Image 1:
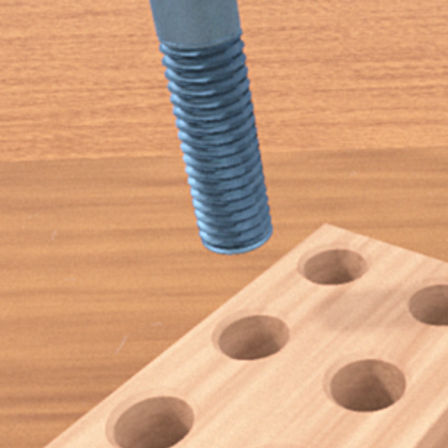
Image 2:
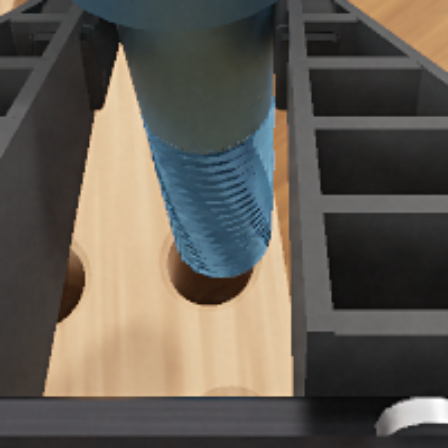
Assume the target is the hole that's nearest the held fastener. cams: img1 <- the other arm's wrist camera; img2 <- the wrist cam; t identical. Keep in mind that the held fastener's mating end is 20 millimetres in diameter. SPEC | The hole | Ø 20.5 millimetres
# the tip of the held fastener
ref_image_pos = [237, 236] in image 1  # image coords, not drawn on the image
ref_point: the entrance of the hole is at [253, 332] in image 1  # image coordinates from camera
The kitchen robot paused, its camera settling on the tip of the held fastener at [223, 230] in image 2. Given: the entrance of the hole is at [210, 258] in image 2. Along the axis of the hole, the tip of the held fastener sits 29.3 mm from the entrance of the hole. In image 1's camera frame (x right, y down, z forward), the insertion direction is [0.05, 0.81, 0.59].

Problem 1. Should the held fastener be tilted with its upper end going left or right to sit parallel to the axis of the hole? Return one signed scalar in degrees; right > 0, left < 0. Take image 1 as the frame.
0
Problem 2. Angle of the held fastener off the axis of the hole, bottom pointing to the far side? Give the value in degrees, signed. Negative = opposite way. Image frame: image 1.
0
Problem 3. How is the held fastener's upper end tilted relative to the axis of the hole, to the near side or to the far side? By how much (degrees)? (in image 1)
0 deg
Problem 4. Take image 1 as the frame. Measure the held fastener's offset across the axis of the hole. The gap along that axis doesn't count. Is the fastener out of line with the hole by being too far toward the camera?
No
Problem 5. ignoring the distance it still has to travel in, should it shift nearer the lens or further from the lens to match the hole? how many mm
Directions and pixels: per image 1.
nearer the lens, 5.9 mm
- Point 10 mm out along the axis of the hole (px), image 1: [248, 305]
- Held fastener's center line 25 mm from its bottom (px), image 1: [222, 153]
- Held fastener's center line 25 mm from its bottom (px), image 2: [217, 180]
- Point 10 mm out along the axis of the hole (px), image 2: [207, 244]
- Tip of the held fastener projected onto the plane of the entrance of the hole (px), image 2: [229, 275]
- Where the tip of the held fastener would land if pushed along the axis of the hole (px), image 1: [252, 319]
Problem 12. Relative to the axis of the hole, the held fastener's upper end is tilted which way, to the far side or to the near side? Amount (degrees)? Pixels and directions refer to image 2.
0 deg
